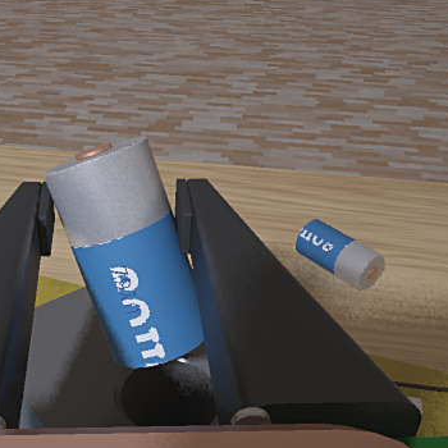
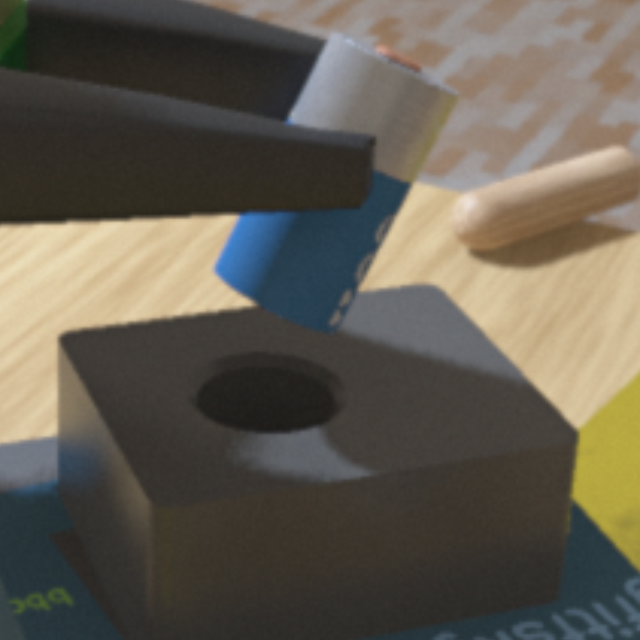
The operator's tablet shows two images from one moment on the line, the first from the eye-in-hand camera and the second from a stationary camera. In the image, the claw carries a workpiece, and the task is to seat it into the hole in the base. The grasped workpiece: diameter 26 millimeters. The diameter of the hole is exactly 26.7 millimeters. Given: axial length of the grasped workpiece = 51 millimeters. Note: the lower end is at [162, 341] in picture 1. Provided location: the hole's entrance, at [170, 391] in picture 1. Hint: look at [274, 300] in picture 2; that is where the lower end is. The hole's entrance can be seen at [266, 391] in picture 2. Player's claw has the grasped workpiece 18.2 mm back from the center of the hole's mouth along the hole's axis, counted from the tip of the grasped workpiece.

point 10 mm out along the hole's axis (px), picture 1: [171, 364]
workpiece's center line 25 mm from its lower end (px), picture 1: [129, 250]
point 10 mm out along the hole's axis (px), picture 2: [268, 345]
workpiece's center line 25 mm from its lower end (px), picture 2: [335, 182]
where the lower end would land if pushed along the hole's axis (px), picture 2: [270, 385]
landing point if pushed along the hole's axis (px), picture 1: [160, 391]
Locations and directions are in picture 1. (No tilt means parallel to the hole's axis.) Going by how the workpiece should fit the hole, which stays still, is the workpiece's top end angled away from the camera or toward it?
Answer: The top end is angled 20 degrees away from the camera.
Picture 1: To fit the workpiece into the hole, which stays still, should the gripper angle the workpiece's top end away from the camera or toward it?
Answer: Angle the top end 20 degrees toward the camera.
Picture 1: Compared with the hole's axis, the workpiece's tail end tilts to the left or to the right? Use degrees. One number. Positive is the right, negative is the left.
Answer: -21
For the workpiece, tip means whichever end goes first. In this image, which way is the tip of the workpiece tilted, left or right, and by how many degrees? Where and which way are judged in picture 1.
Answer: Right, 21 degrees
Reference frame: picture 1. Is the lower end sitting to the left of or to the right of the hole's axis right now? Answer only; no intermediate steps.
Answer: left
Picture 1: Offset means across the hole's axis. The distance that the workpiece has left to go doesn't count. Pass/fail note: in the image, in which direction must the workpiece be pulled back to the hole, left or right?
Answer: Right
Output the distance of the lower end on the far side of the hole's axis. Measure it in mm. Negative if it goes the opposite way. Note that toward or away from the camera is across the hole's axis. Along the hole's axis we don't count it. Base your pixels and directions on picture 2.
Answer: 2.5
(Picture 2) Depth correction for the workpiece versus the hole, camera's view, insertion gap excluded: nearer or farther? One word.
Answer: nearer
